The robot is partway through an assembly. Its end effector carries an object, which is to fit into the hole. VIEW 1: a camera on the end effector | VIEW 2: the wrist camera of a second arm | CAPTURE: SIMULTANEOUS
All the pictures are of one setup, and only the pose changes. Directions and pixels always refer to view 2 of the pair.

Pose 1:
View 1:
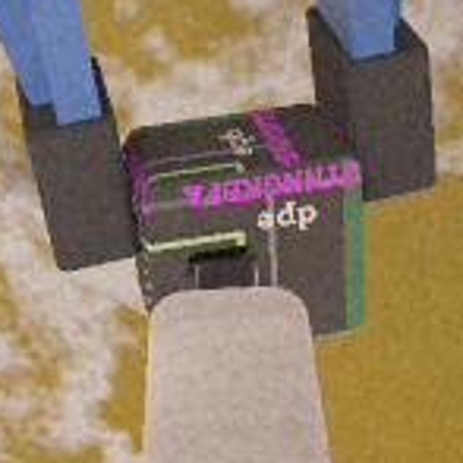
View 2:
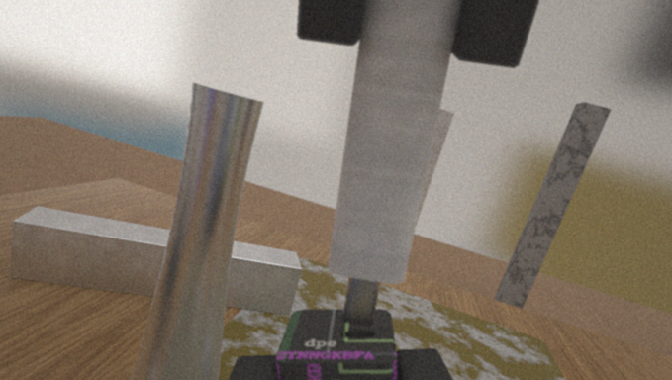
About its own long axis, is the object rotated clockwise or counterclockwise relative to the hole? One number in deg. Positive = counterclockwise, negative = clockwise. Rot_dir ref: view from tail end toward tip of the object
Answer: -1
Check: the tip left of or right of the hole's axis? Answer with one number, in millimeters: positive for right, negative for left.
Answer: 0.0
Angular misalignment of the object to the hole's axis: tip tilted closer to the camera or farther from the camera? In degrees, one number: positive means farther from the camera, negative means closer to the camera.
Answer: 2

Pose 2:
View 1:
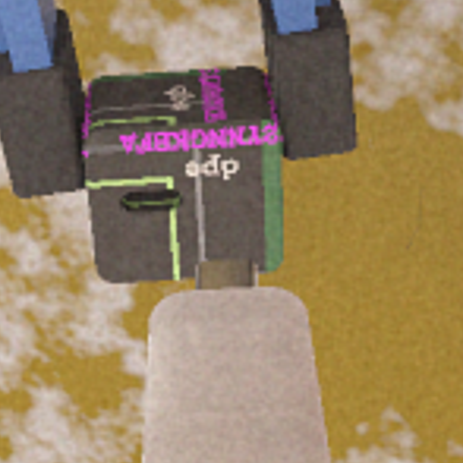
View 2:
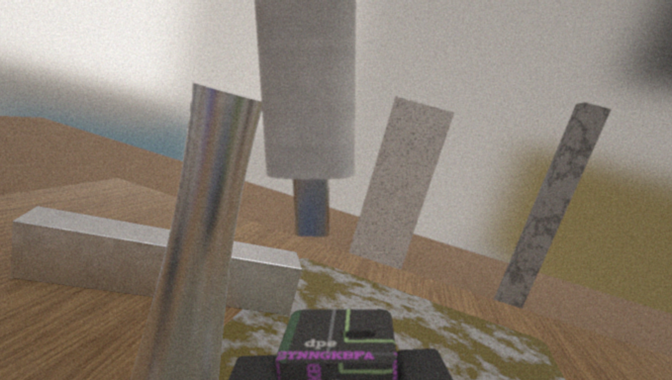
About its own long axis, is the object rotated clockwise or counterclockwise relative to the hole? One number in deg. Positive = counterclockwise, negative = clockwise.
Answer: 0
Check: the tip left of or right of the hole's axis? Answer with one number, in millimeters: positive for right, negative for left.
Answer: -8.4
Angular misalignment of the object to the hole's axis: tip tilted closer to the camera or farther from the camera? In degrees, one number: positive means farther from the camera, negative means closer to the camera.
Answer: 5

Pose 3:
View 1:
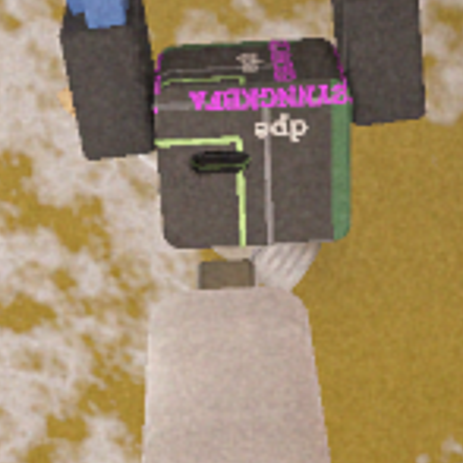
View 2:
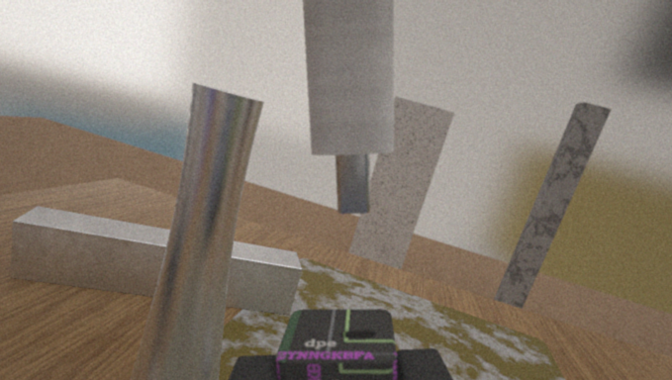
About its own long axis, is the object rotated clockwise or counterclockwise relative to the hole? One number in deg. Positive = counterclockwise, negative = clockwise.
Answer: 0
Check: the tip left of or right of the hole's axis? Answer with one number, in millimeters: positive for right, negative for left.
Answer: 0.0
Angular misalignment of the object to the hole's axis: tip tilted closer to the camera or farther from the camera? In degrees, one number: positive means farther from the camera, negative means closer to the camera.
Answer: 0

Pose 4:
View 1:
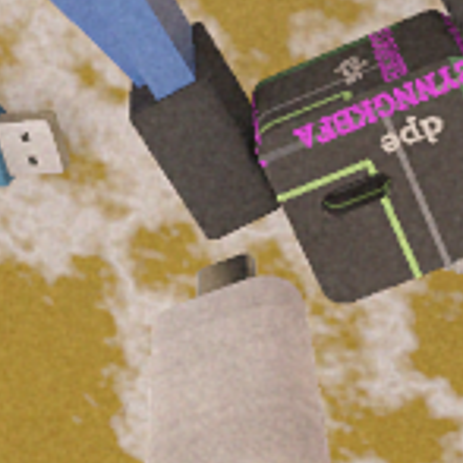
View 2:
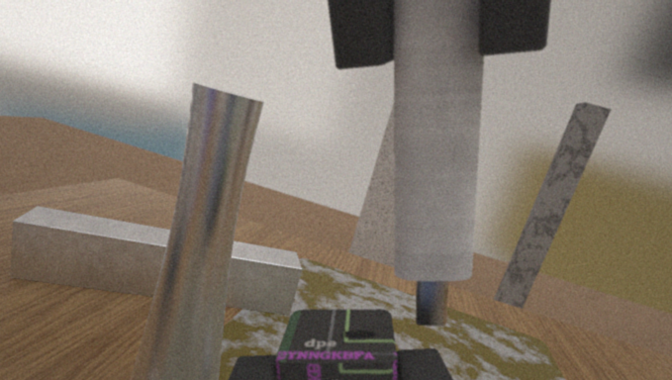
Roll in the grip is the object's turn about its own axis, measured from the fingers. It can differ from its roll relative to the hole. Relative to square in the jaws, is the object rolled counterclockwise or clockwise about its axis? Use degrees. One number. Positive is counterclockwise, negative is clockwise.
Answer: 19
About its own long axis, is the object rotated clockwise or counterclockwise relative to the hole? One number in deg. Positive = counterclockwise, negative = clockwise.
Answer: -2
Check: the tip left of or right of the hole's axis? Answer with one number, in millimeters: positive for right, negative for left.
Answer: 16.0
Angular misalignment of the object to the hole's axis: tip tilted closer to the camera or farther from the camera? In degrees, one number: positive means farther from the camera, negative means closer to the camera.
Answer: 0

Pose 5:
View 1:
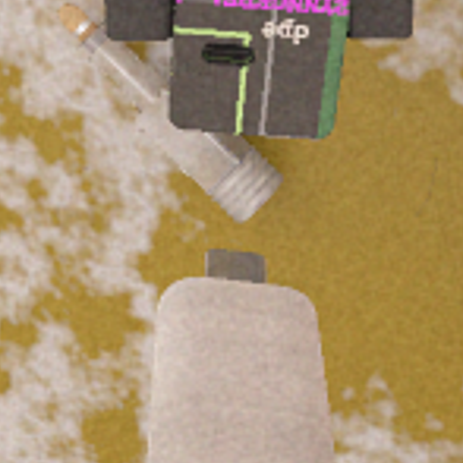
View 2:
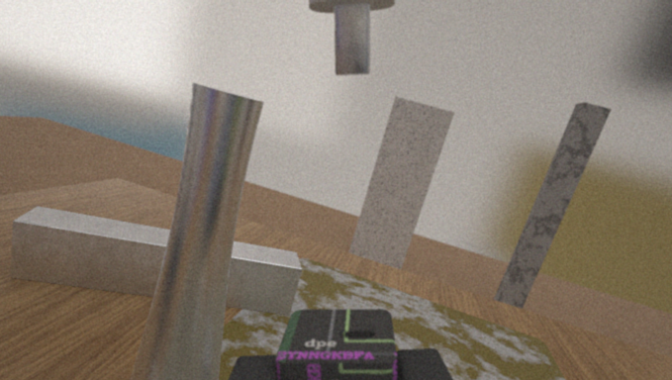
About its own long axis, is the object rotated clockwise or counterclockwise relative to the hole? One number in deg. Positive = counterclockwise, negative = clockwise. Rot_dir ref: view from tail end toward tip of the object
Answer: -3
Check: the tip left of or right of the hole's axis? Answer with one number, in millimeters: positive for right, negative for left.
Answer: 0.5
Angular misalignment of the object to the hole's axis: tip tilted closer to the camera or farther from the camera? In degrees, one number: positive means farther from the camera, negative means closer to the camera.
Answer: -1
